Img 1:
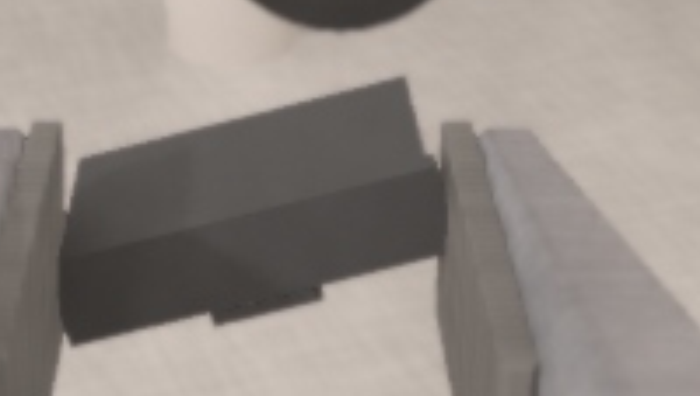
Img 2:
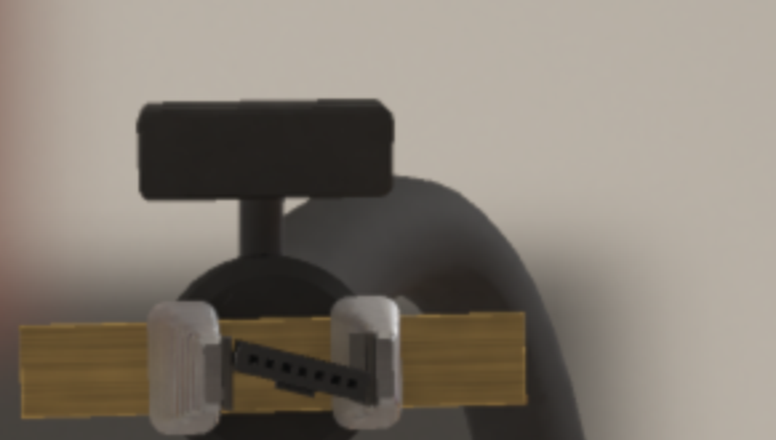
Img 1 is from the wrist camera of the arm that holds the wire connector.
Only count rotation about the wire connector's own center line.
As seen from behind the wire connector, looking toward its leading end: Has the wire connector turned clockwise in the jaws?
No
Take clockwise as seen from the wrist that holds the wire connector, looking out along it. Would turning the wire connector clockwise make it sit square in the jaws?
Yes
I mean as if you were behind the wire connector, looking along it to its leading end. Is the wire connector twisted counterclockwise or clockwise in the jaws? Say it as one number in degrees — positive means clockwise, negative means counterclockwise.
-15
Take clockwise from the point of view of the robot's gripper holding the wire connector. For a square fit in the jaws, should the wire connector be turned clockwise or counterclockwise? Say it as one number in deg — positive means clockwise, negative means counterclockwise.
+15
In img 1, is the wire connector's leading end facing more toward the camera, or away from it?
Away
